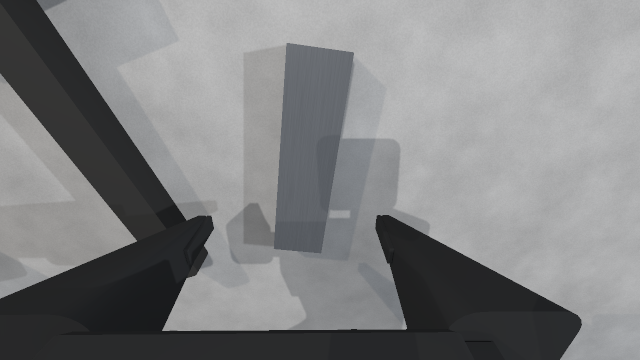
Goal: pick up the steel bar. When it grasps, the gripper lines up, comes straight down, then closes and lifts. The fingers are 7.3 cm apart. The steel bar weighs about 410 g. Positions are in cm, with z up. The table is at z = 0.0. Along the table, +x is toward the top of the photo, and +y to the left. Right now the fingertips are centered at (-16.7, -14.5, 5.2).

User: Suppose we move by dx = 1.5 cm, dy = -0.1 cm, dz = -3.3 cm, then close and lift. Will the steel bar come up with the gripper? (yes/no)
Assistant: no
